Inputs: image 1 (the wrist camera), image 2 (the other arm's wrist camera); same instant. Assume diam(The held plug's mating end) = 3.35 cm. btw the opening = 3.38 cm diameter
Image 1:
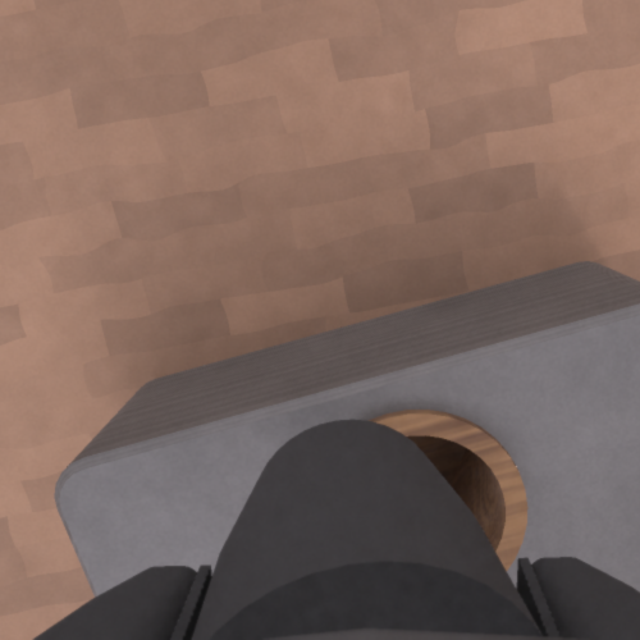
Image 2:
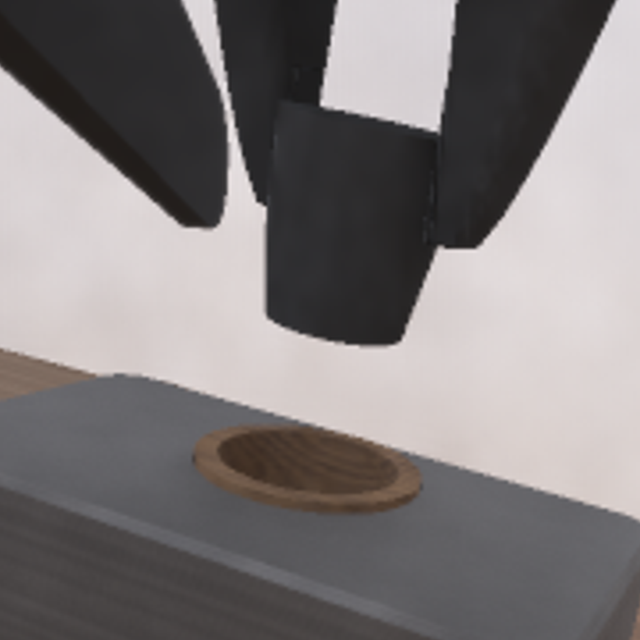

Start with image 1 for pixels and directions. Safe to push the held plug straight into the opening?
No. Tilt the held plug's tail end 3.7° left, pivoting on its leading end. Shift the held plug 11.1 mm right and 16.8 mm away from the camera. Then push it straight in.
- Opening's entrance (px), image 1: (416, 519)
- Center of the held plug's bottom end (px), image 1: (347, 506)
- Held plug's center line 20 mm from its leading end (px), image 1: (356, 597)
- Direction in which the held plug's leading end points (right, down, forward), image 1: [-0.13, -0.20, 0.97]
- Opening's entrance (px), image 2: (309, 460)
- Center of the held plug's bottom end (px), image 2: (333, 324)
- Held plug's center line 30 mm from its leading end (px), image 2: (363, 170)
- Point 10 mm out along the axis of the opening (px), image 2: (316, 408)
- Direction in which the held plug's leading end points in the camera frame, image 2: [-0.20, 0.92, 0.33]
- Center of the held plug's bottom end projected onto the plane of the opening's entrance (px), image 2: (318, 429)
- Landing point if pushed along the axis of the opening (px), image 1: (349, 442)
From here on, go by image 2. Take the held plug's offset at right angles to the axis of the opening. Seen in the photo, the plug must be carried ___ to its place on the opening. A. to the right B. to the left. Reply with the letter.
B
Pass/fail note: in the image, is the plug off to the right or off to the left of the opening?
Off to the right
